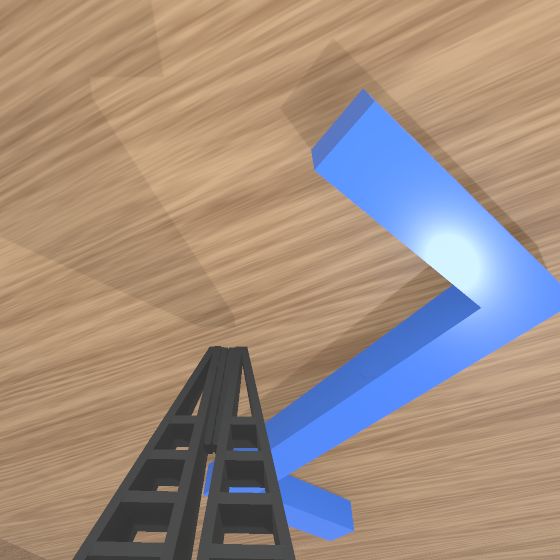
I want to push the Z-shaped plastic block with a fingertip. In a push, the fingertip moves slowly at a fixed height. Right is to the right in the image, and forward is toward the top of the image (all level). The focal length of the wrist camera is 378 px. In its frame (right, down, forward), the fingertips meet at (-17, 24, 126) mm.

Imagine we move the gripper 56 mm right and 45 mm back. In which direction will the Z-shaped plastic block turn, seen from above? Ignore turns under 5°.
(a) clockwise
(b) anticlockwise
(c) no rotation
c

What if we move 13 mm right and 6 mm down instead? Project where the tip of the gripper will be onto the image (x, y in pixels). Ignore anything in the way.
(268, 338)
